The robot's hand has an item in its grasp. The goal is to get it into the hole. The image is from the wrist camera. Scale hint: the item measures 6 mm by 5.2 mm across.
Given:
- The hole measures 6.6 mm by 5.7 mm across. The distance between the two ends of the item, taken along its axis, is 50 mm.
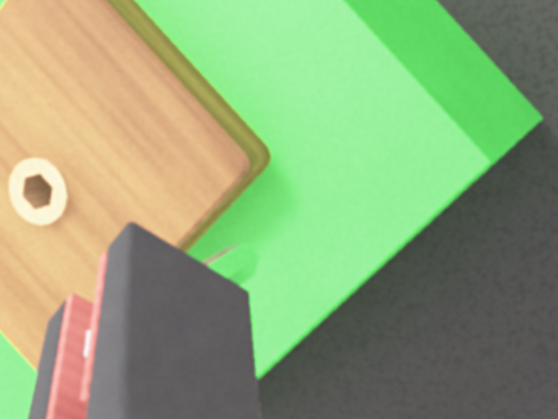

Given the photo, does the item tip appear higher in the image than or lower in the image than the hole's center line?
Lower
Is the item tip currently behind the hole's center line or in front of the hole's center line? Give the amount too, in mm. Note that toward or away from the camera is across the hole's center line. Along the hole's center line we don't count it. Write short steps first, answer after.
Leading end at (242, 260), hole at (37, 191)
Gap along the axis ≈ 7.7 mm
Pushed straight in, it lands at (259, 250)
Its miss has a component of 181.8 px toward the viewer
Scale that way ≈ 5.3 px/mm
Offset = 181.8 / 5.3 = 34.3 mm
So: 34.3 mm in front
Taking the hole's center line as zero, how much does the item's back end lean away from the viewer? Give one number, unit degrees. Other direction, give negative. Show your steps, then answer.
If it were straight, the item would be seen about 25° from end-on
It's seen about 22° from end-on
Its back end leans 25 - 22 = 3° toward the viewer, so its leading end points away from the viewer
So: -3
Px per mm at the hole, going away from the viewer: 4.9
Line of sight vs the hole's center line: 33°
